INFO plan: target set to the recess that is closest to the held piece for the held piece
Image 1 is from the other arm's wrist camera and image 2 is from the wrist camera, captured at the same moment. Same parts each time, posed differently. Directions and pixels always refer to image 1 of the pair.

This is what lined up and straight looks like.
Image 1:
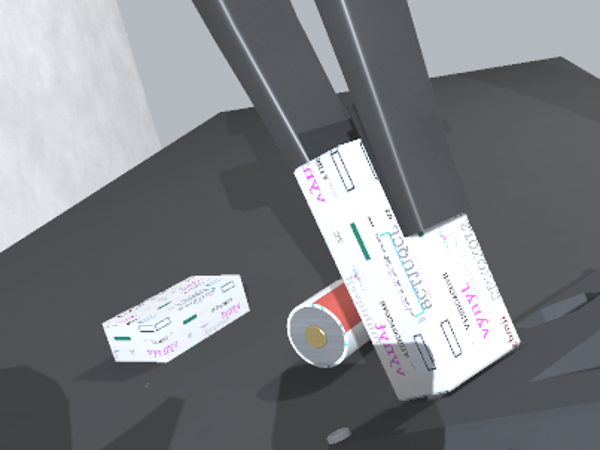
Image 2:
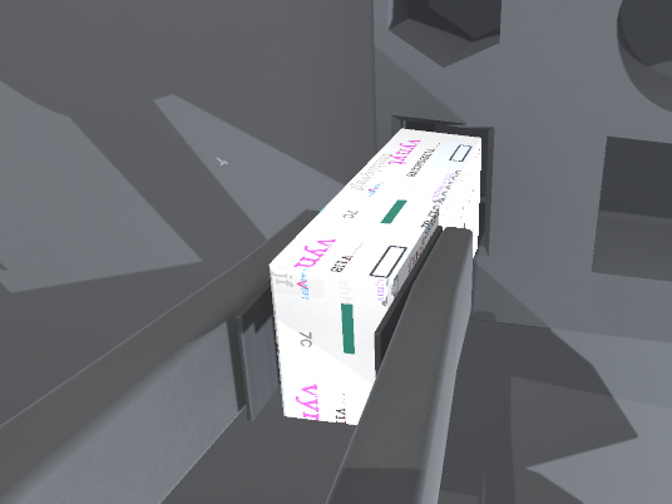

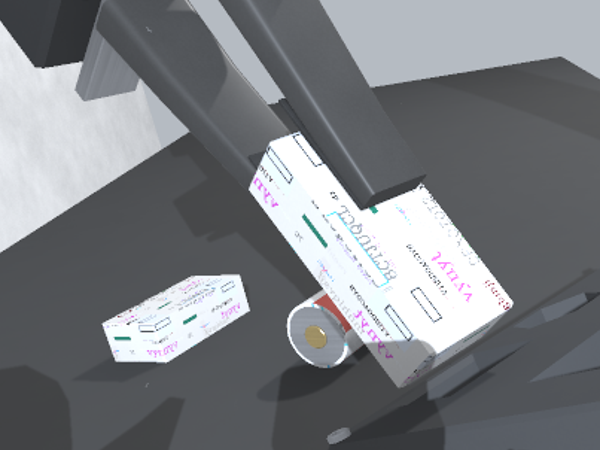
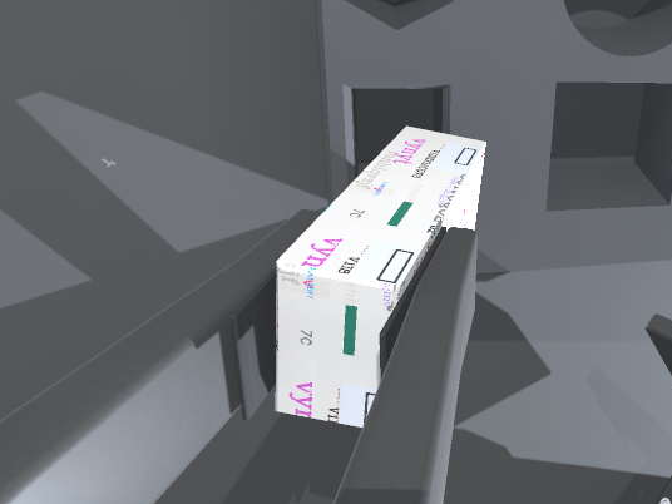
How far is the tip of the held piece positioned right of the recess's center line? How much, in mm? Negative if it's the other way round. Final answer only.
2.0
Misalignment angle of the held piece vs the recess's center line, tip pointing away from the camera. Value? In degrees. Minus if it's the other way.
-16
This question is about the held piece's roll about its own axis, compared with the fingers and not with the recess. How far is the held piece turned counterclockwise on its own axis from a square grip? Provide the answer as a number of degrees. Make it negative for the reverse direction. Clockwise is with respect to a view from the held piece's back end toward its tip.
-5
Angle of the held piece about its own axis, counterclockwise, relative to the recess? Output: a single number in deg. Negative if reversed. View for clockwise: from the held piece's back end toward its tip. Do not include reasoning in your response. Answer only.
-5
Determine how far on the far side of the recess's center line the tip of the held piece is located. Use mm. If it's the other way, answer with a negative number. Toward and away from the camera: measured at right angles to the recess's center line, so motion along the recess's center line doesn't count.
-13.1
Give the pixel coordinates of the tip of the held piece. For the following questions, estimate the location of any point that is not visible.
(458, 346)
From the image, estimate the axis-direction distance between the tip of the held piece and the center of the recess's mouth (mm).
9.9

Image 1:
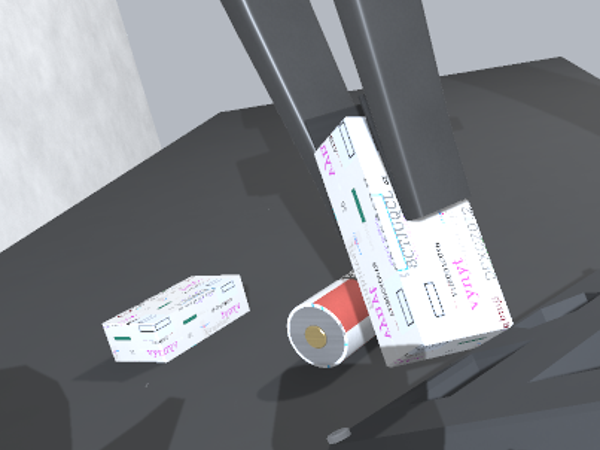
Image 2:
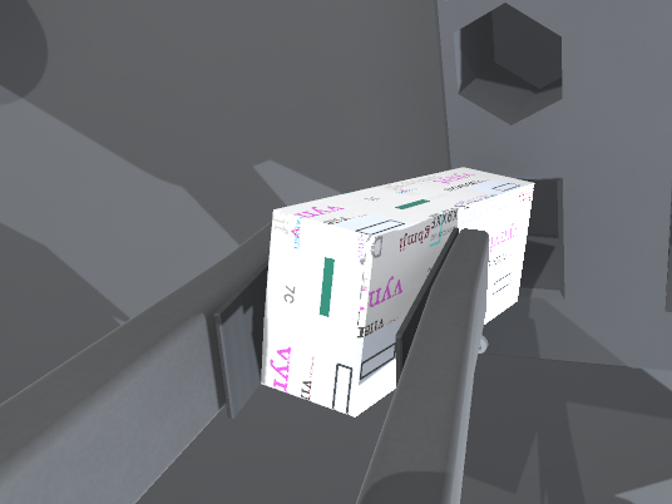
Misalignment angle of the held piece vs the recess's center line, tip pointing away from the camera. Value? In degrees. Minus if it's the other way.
-18
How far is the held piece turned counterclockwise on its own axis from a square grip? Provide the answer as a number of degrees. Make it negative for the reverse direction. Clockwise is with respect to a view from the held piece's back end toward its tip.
-3
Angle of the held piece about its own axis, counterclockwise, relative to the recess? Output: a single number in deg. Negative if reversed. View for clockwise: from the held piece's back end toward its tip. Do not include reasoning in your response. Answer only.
-6
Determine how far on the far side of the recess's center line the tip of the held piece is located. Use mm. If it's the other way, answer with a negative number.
7.2
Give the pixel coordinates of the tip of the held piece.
(451, 347)
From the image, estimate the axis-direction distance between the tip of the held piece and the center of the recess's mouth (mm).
7.4

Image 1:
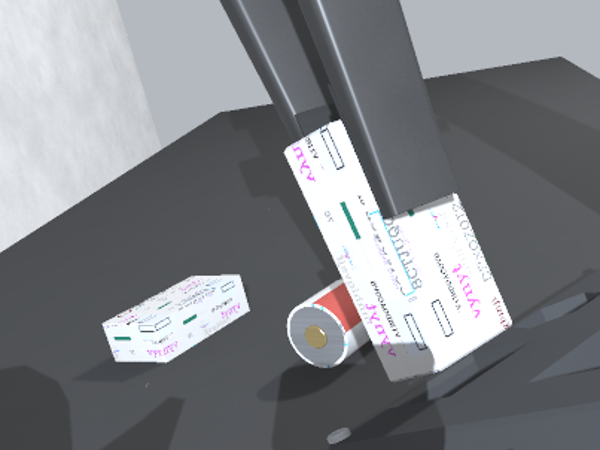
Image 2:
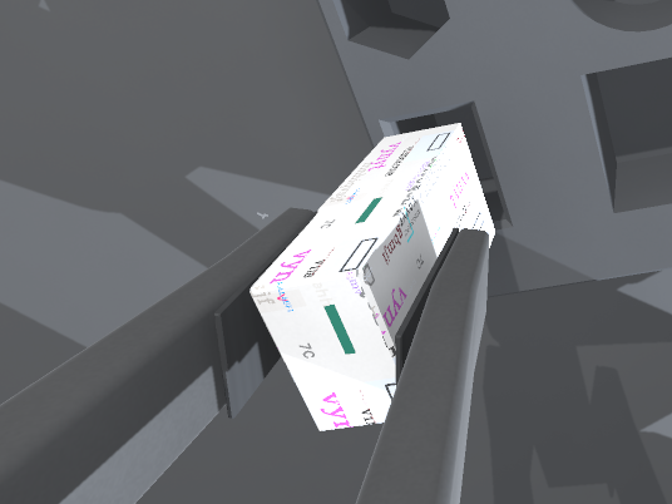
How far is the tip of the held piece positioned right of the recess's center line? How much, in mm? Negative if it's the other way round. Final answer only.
0.0
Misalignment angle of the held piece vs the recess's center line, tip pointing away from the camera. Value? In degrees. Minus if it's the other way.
0
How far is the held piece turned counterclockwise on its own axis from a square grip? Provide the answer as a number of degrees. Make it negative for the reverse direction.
18
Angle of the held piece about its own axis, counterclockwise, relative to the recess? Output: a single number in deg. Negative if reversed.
0
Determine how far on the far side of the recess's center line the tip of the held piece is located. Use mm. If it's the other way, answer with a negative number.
0.0
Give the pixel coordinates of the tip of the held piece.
(453, 354)
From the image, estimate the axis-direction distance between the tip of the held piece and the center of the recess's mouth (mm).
6.4

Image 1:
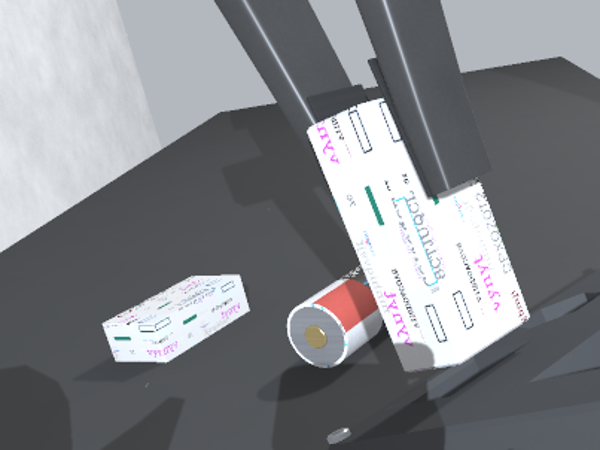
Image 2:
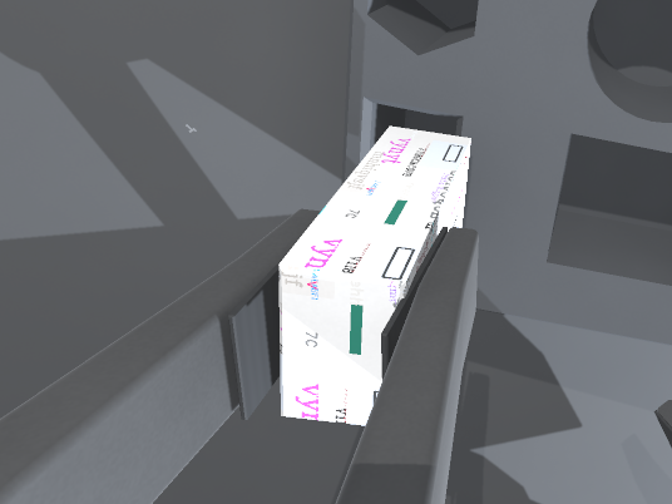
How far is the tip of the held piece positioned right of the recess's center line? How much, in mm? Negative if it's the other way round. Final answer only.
5.3
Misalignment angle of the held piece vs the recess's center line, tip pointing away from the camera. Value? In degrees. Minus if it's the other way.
2
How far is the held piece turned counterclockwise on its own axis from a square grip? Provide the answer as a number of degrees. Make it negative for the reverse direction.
-4
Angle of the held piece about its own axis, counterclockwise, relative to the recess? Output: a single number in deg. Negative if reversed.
1
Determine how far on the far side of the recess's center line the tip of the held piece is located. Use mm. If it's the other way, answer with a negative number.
-5.7
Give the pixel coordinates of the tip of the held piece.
(469, 346)
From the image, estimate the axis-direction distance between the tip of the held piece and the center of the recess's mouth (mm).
7.5
